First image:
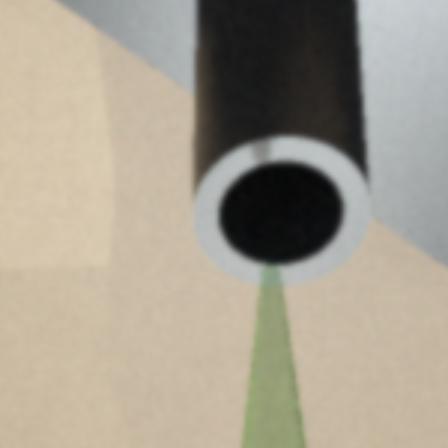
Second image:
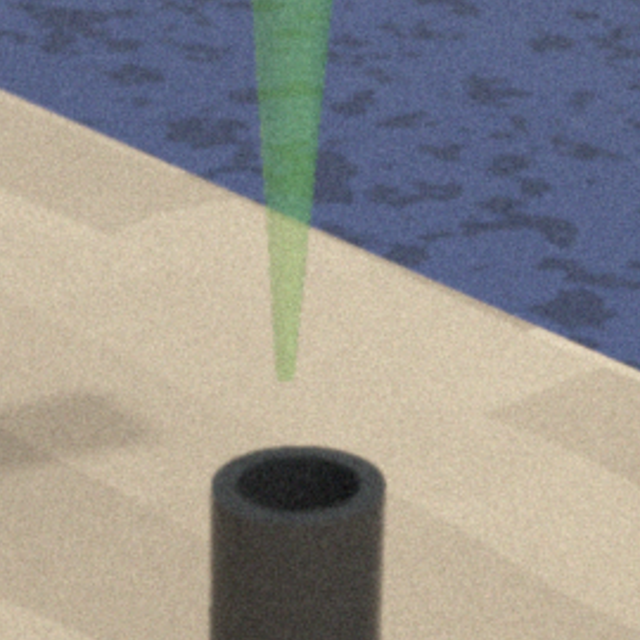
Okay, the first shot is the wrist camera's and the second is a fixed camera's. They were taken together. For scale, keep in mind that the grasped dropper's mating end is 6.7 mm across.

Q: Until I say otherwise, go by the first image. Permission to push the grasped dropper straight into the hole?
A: Yes. It's lined up and straight, so push it straight in.
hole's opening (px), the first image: [280, 213]
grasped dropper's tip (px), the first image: [270, 272]
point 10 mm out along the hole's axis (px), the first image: [282, 292]
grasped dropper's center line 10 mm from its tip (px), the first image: [272, 355]
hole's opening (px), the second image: [298, 483]
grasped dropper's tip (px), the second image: [285, 378]
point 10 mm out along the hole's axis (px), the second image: [301, 363]
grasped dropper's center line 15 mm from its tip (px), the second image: [288, 191]
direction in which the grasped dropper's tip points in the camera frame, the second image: [-0.07, 0.95, 0.32]
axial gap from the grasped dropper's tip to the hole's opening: 8.7 mm
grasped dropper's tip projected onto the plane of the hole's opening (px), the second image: [282, 482]
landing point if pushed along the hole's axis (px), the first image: [269, 204]
